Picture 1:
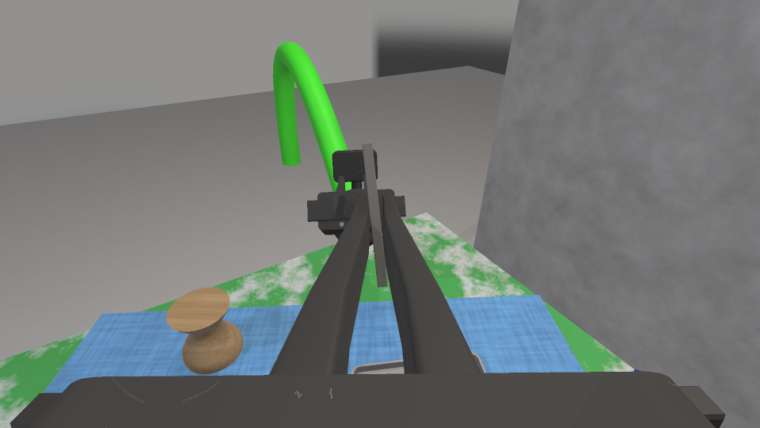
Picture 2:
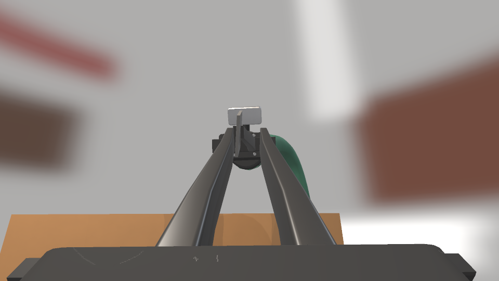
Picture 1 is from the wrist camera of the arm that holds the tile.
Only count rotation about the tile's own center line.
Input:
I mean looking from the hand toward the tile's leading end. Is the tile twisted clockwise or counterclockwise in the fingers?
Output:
Counterclockwise
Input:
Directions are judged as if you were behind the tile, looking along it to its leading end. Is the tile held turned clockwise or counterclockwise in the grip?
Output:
Counterclockwise
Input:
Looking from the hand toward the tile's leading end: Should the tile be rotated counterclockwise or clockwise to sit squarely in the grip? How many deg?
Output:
6° clockwise
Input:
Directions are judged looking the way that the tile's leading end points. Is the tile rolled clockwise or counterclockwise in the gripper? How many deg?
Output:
6° counterclockwise
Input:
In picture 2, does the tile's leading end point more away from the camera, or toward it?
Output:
Toward
